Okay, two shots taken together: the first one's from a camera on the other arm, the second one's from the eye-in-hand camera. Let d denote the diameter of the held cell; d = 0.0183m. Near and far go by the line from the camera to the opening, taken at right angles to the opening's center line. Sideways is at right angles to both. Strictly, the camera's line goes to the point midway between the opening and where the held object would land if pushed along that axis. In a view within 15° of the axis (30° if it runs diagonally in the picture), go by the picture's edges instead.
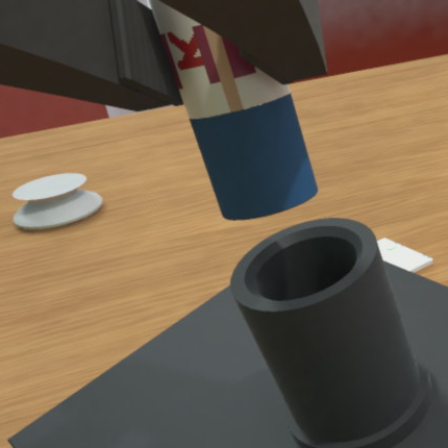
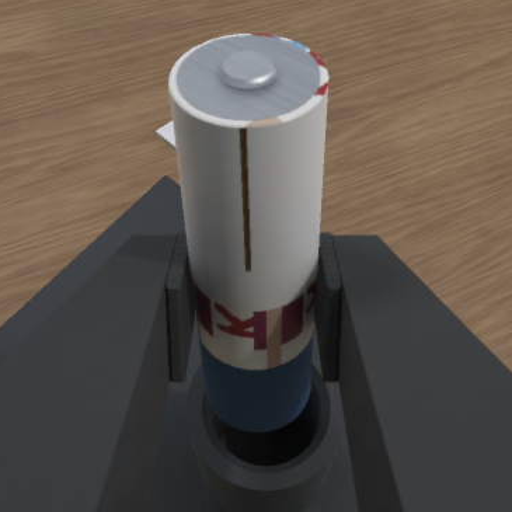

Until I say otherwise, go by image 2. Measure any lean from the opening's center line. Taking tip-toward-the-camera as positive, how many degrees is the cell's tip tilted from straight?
14 degrees
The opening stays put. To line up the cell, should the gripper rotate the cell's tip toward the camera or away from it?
Rotate the tip 14° away from the camera.
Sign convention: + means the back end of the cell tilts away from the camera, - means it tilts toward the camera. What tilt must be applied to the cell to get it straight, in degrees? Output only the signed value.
-14
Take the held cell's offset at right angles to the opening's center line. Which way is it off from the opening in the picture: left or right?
Left
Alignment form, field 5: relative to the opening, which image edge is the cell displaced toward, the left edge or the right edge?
Left edge
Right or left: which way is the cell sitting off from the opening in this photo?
left
